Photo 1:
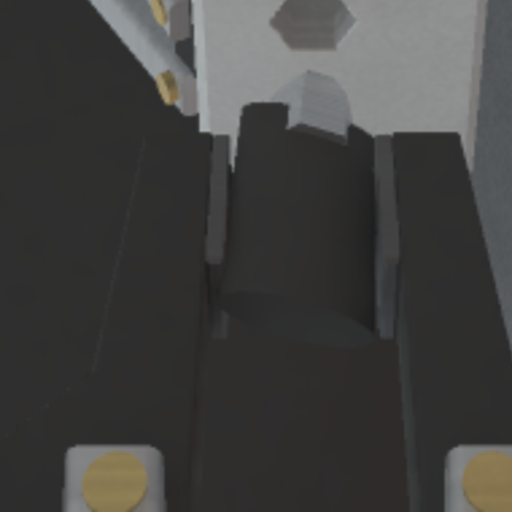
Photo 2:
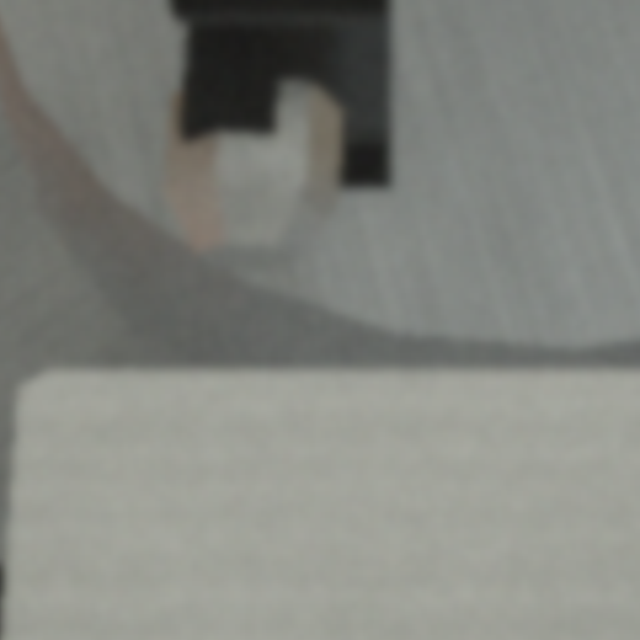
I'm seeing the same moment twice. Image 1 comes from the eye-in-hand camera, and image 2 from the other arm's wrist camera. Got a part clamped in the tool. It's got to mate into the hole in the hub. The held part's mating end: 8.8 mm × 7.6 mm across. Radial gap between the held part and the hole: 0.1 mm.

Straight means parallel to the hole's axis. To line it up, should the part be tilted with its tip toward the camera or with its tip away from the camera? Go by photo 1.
Tilt it 2.3° with its tip away from the camera.

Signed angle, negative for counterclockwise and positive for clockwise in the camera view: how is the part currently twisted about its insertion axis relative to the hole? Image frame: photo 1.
20.0°

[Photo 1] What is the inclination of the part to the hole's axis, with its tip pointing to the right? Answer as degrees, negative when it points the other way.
4.2

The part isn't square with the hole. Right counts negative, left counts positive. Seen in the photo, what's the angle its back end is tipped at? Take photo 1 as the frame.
4.2°
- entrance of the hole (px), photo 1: [313, 21]
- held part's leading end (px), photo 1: [313, 88]
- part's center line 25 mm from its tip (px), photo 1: [295, 315]
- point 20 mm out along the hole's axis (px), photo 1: [316, 172]
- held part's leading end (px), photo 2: [247, 257]
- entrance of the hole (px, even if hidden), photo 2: [242, 446]
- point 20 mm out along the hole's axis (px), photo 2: [252, 62]
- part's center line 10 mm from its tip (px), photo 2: [259, 66]
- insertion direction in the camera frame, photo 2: [0.00, 0.87, -0.49]
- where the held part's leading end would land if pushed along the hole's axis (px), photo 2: [241, 445]
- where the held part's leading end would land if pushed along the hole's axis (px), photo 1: [312, 22]
